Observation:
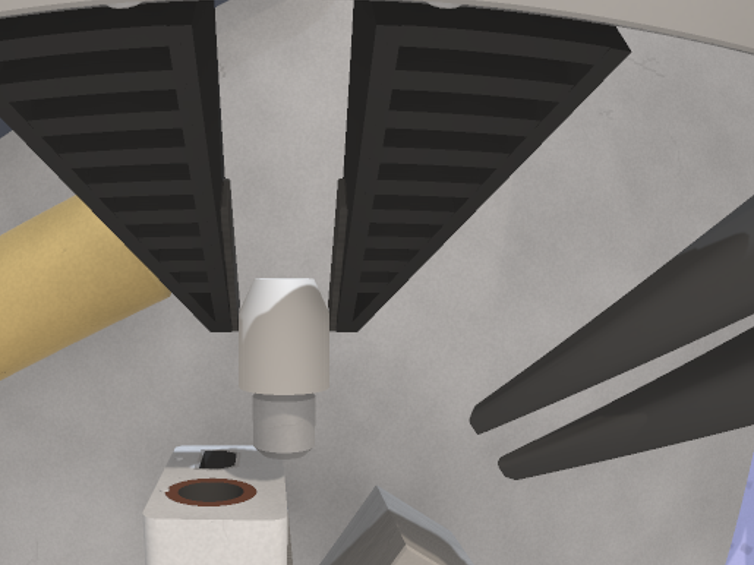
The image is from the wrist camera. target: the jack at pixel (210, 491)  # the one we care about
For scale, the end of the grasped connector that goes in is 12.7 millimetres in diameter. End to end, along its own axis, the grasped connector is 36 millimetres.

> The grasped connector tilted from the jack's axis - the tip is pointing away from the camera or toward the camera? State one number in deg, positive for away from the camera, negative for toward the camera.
+0.9
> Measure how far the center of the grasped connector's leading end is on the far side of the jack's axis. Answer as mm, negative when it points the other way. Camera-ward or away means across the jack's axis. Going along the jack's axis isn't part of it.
+3.7
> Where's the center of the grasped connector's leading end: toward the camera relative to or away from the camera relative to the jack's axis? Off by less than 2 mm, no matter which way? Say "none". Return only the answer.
Away
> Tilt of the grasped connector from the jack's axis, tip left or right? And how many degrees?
Right, 0.7 degrees
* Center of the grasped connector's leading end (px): (284, 453)
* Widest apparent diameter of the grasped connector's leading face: 43 px
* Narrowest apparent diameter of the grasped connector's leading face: 12 px
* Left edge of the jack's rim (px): (177, 491)
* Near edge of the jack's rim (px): (209, 502)
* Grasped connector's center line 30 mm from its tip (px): (284, 307)
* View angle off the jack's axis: 72.3 degrees
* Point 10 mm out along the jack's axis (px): (210, 443)
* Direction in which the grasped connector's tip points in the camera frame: [0.00, 0.98, 0.20]
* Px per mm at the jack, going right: 4.9
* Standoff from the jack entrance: 7.0 mm
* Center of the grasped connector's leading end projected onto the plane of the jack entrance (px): (283, 486)
